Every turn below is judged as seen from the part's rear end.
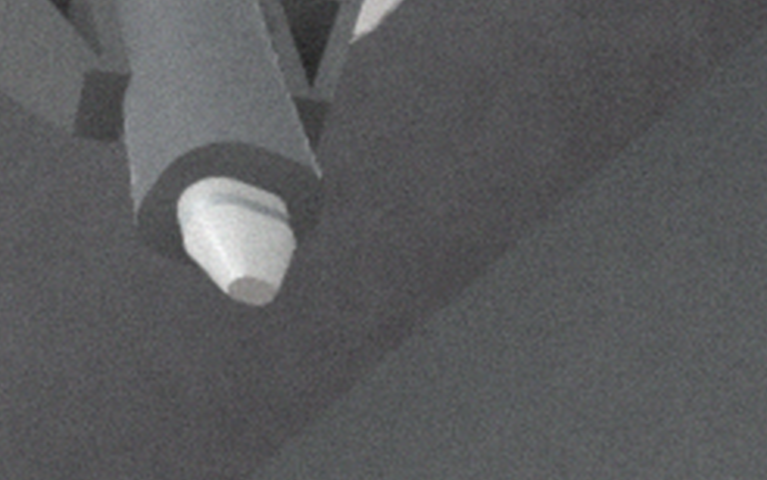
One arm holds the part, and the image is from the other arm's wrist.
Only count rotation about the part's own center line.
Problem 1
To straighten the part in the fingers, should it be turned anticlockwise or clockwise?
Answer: Clockwise

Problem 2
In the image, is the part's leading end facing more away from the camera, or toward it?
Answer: Toward
